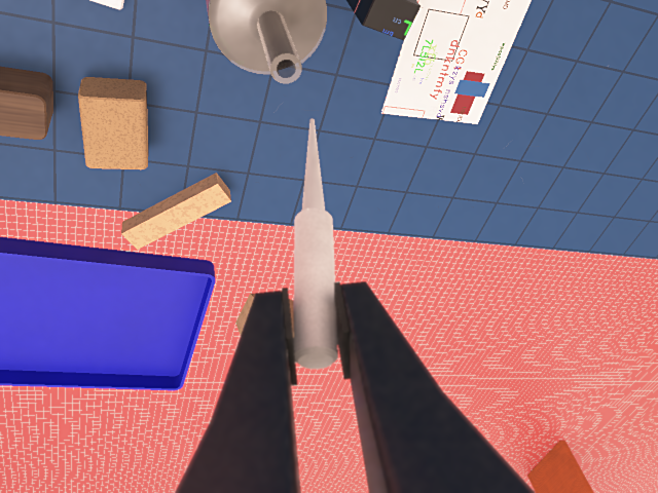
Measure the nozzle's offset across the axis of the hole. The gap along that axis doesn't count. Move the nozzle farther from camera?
Yes

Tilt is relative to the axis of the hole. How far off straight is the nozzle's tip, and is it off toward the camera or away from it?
7.0°, toward the camera

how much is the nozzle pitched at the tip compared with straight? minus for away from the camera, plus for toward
+7.0°

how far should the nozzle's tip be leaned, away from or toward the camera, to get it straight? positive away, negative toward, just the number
+7.0°

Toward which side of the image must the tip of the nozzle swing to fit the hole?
Left

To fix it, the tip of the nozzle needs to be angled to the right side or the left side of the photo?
It needs to be angled to the left side.

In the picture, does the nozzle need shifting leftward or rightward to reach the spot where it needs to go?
It needs shifting leftward.

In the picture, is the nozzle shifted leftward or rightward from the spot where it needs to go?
It's shifted rightward.

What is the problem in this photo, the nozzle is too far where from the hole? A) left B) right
B
